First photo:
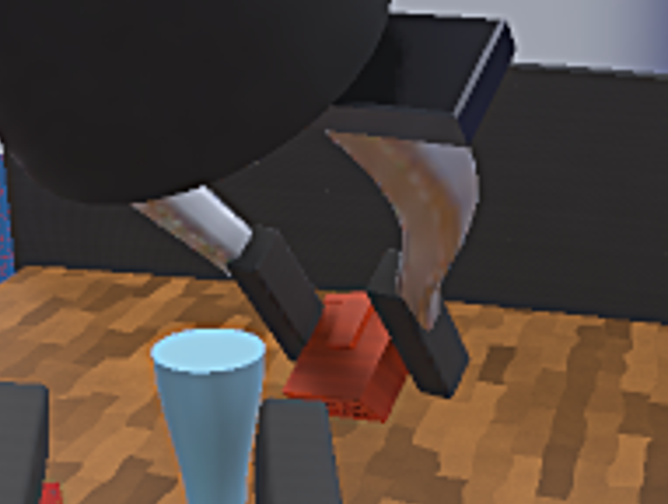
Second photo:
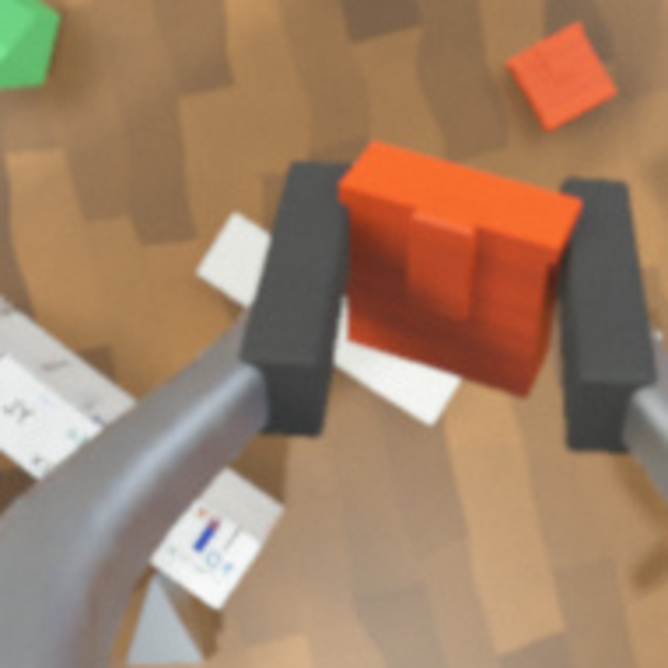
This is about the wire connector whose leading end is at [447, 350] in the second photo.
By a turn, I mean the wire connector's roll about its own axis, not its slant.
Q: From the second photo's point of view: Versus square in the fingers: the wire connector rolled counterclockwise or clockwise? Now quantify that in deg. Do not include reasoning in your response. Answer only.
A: clockwise, 19°
